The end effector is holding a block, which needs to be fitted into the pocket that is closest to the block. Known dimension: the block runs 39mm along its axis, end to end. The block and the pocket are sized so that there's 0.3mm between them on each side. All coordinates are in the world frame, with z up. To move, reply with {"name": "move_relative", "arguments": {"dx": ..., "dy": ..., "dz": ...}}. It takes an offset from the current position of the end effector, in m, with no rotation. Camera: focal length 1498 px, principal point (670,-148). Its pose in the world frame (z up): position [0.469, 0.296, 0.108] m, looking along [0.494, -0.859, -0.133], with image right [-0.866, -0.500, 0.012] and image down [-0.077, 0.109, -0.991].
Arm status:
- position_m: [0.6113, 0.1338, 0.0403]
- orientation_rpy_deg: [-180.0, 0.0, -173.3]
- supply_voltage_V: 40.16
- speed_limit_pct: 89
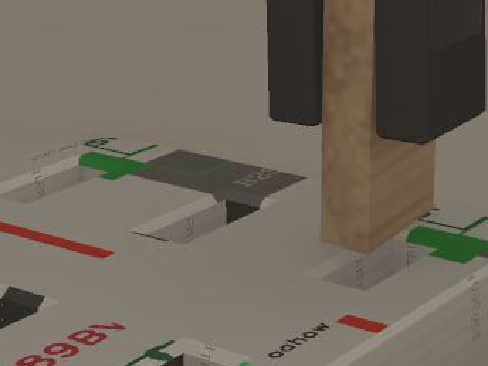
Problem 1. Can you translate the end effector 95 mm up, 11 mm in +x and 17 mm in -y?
{"name": "move_relative", "arguments": {"dx": 0.0110, "dy": -0.0170, "dz": 0.0950}}

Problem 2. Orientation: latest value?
[-180.0, 0.0, -173.3]
